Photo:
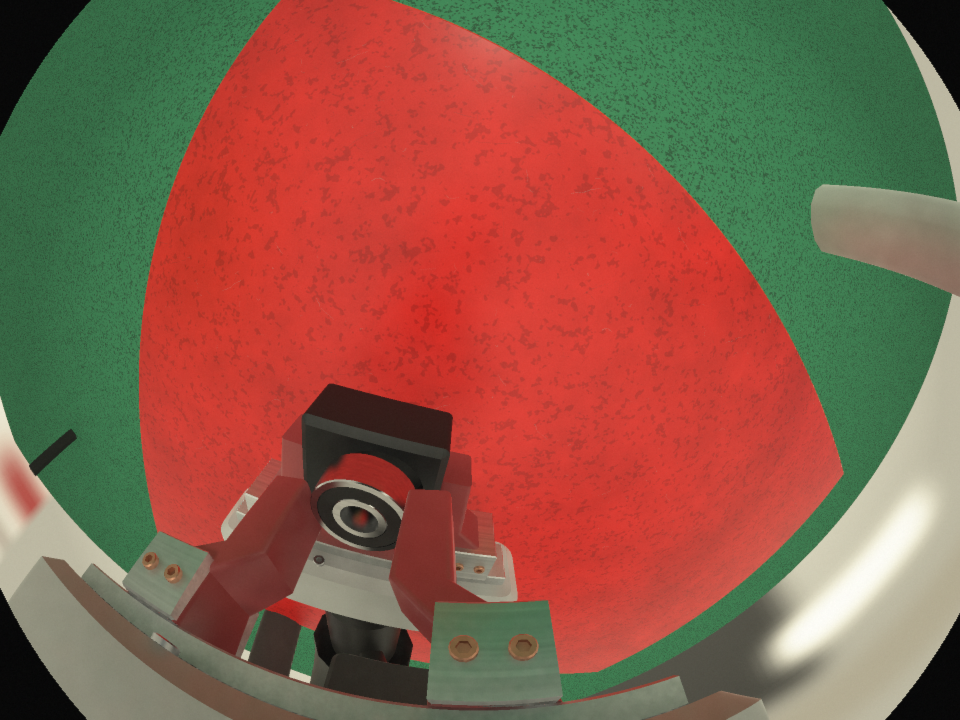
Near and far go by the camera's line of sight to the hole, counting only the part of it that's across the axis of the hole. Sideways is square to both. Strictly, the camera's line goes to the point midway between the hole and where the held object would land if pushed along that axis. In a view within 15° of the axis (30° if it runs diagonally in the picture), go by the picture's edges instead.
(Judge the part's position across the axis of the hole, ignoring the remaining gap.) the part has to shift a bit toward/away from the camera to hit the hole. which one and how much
away, 5 mm

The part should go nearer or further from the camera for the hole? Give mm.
Further, 5 mm.

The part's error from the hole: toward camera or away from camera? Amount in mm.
Toward camera, 5 mm.

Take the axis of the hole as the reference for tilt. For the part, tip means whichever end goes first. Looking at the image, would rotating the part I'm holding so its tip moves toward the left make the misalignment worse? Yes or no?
No

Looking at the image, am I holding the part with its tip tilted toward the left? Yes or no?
No

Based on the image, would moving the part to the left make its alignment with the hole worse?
Yes

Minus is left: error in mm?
-2 mm

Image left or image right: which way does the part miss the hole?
Image left
